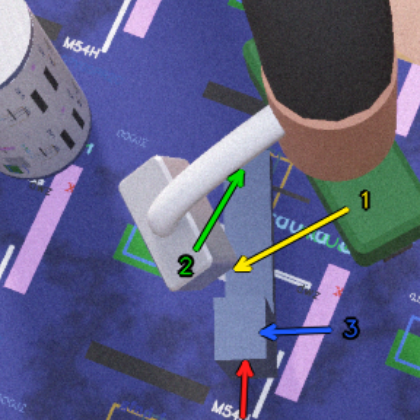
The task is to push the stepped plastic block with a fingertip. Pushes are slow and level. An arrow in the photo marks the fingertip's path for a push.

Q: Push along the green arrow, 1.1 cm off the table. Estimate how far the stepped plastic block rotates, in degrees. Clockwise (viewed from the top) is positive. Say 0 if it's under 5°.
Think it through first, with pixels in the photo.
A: The push goes from (196, 249) to (241, 172).
In the photo, it goes mostly up.
The center of mass is at (248, 292). Projected to the push's height, it's at (250, 296).
The push's line passes left of the center of mass.
Pushing up, left of the center of mass, turns it clockwise.
Answer: 10
